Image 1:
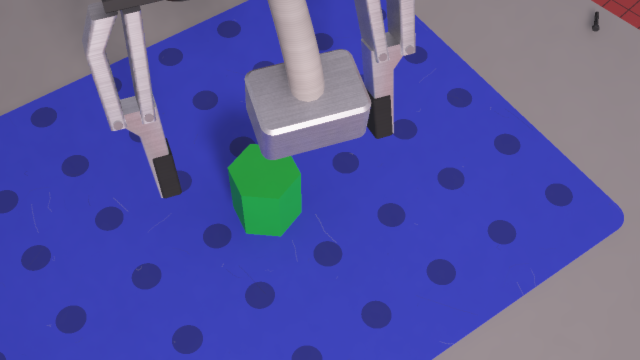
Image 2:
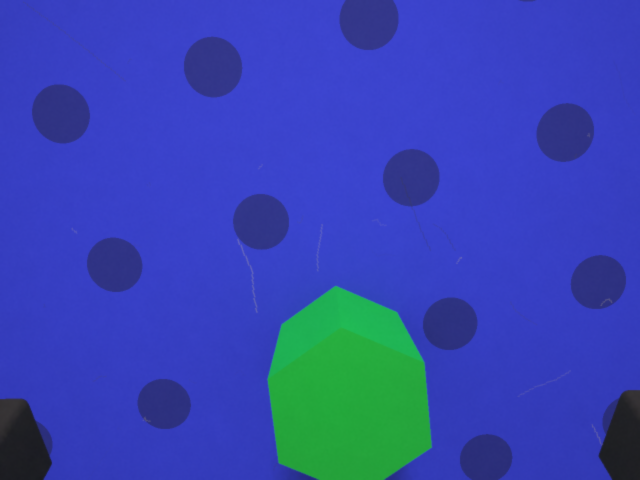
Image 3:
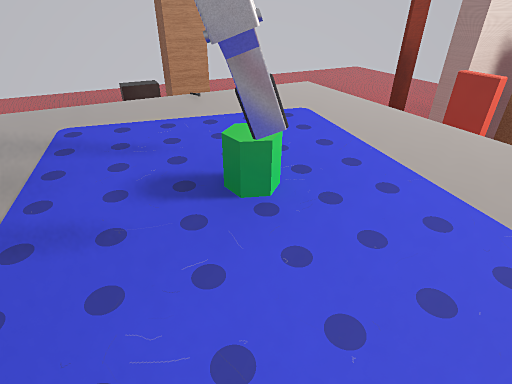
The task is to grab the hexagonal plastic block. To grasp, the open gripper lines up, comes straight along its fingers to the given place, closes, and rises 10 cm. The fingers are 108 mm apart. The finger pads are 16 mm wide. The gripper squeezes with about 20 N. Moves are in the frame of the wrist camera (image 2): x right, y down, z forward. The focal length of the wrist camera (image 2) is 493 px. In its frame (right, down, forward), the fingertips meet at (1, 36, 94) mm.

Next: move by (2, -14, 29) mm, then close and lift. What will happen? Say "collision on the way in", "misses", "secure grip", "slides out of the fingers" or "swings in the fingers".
secure grip
